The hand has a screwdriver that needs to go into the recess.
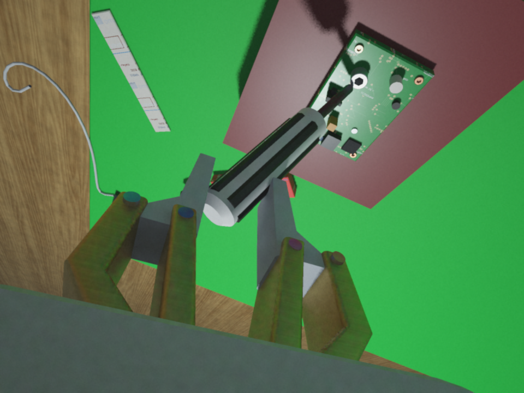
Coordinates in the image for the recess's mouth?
[358, 81]

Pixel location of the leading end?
[349, 87]

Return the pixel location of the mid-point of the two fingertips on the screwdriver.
[237, 184]

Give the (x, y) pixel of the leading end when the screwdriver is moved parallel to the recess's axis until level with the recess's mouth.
[349, 86]

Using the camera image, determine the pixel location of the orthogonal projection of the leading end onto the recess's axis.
[358, 82]

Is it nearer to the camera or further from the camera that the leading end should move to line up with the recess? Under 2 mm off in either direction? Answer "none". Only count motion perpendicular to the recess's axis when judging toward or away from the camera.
nearer

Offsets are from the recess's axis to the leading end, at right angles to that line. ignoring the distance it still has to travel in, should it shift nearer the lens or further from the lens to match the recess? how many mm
nearer the lens, 3.0 mm

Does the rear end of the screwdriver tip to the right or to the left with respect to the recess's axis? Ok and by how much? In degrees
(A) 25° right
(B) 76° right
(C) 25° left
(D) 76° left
C

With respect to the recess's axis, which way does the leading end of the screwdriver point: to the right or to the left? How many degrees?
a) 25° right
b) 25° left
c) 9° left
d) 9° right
a

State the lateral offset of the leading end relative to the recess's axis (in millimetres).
5.5
